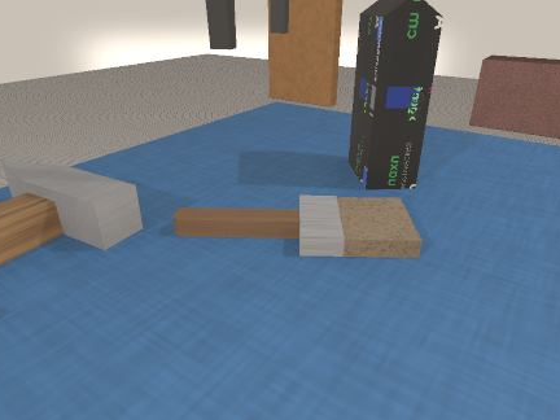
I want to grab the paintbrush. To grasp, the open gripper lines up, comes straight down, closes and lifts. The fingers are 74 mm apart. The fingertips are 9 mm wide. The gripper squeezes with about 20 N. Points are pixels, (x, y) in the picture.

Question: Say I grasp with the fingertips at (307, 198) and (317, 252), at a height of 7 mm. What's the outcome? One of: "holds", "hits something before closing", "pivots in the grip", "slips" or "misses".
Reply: holds
